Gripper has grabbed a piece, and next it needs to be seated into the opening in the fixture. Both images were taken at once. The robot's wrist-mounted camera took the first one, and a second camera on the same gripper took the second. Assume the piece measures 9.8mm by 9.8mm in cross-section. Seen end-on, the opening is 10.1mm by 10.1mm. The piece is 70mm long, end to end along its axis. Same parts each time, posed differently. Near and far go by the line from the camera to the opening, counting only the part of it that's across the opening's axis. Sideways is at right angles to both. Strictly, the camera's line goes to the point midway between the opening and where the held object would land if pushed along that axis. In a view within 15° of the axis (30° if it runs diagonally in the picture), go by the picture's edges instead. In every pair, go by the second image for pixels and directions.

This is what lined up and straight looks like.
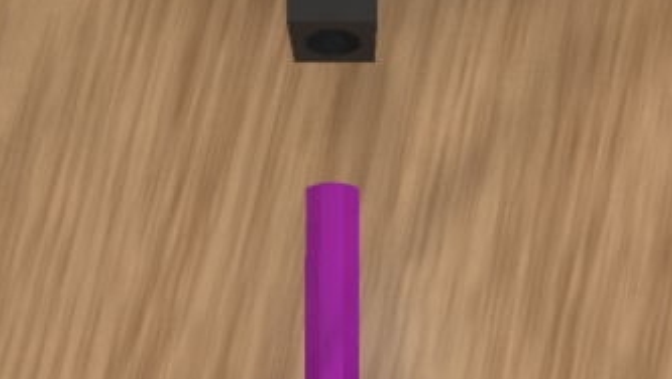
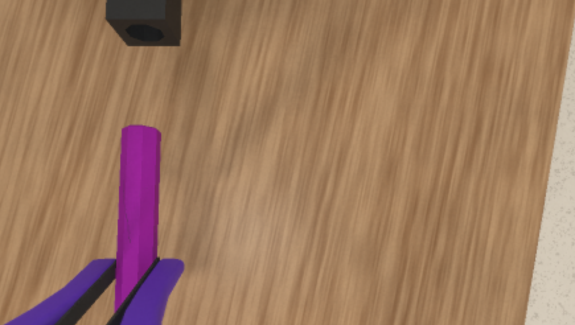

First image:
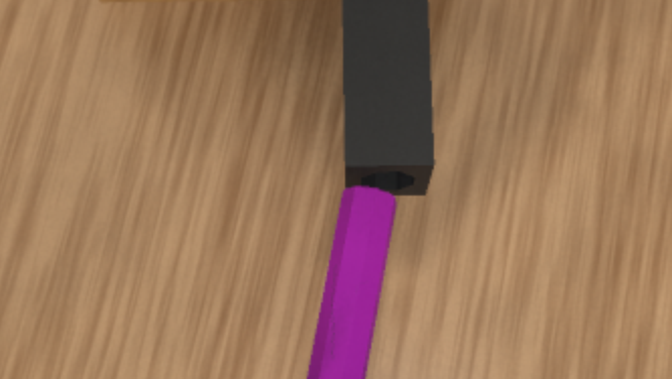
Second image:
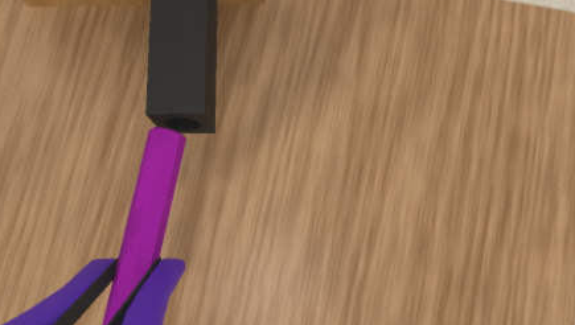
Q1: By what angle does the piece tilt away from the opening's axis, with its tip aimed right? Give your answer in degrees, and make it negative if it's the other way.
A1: 10

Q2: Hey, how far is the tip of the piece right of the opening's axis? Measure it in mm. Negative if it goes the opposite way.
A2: -4

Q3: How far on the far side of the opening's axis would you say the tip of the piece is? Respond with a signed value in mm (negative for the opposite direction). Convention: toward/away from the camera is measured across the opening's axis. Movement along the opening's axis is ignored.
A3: -1

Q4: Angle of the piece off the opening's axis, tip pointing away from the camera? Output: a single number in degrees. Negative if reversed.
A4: -5
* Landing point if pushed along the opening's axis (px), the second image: x=168, y=121

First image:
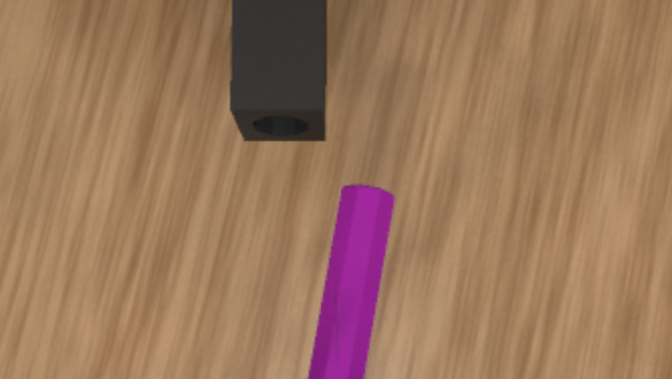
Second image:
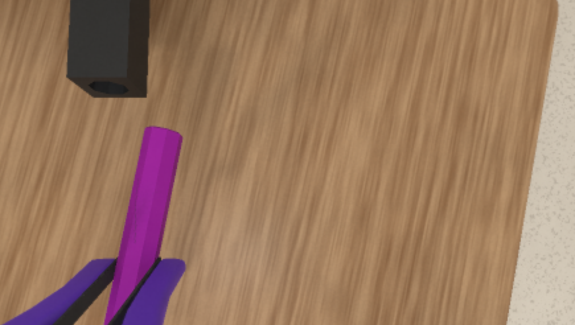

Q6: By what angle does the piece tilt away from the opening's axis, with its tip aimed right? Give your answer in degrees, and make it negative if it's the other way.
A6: 9

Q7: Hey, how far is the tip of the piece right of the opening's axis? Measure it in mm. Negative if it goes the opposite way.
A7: 15

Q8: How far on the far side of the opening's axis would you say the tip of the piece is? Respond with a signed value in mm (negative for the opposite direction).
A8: -6

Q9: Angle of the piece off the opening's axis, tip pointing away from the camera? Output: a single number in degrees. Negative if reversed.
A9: -4
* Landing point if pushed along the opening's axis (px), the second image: x=166, y=87

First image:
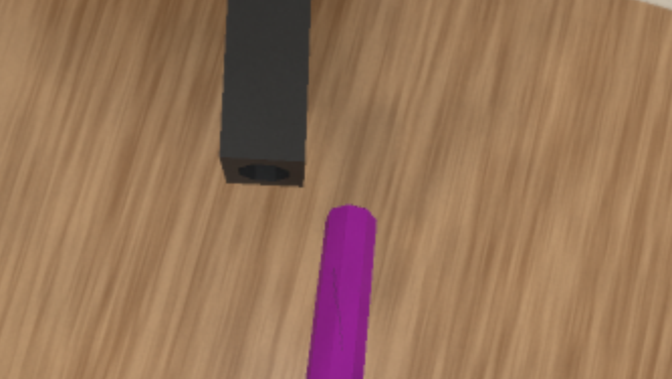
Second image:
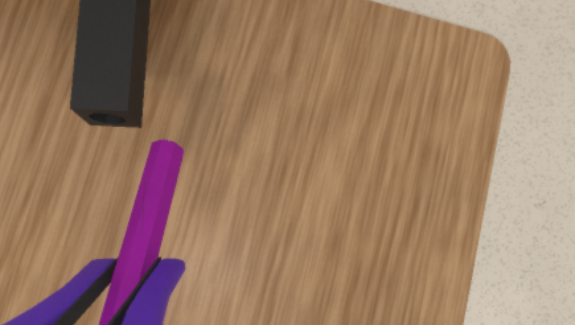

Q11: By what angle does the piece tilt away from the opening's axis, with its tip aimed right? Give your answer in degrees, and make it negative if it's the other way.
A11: 10

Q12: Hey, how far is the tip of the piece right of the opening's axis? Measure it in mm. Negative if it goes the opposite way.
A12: 18

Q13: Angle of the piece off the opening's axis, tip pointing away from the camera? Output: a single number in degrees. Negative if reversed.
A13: 19
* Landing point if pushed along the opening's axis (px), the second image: x=169, y=124

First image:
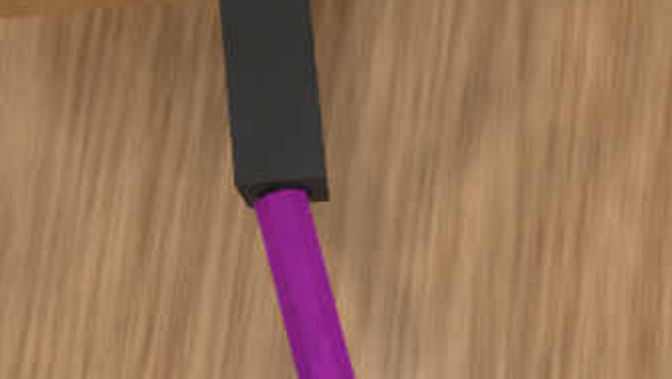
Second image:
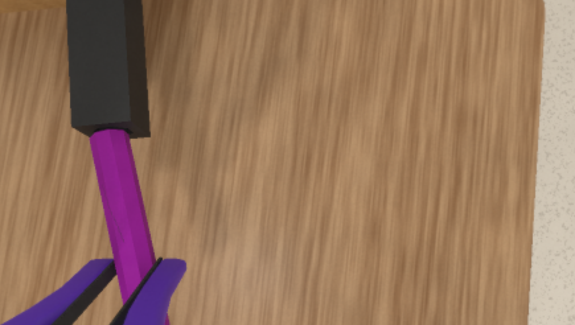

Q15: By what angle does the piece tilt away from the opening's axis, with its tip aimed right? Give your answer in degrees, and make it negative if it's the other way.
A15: -8

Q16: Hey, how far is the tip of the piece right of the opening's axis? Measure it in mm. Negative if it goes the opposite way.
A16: -1

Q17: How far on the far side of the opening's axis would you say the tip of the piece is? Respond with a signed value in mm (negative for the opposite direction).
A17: -1

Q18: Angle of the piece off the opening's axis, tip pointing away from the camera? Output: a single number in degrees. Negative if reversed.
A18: 5
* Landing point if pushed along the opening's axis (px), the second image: x=108, y=131

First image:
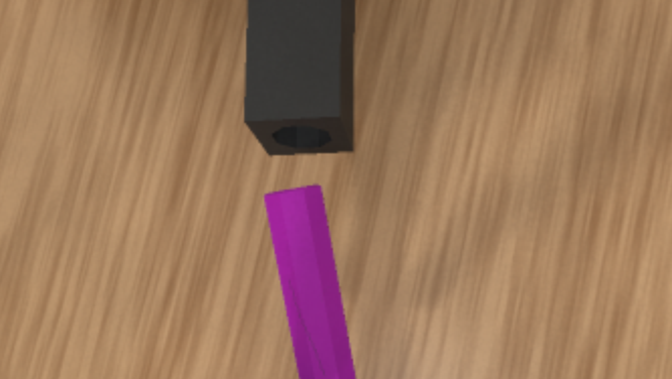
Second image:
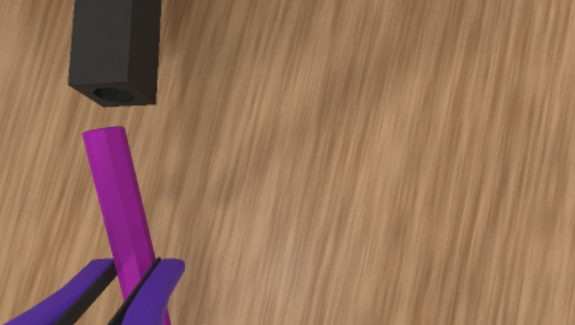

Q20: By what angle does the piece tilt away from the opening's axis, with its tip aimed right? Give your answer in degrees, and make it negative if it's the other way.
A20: -16

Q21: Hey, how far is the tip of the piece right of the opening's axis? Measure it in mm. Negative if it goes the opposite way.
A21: -2

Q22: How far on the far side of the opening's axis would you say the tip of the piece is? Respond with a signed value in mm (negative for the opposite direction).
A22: -2

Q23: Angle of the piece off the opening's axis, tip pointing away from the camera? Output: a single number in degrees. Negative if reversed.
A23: -12
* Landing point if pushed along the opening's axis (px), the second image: x=105, y=91
